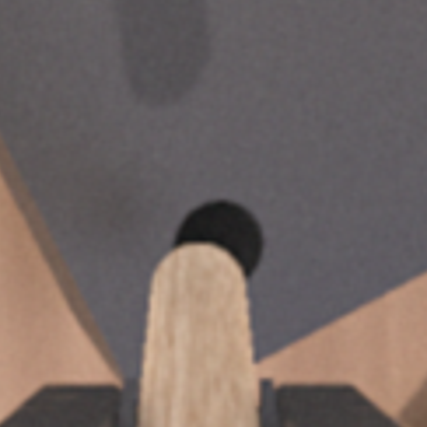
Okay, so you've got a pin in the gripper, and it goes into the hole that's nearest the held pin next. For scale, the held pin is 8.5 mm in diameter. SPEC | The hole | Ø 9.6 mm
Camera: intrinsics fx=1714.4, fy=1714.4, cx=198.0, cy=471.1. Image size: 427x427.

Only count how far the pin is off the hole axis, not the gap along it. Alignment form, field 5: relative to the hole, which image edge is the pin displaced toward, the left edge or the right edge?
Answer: Left edge
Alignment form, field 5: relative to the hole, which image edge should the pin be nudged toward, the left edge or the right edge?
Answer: Right edge
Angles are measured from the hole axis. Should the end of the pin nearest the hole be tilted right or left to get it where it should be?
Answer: left
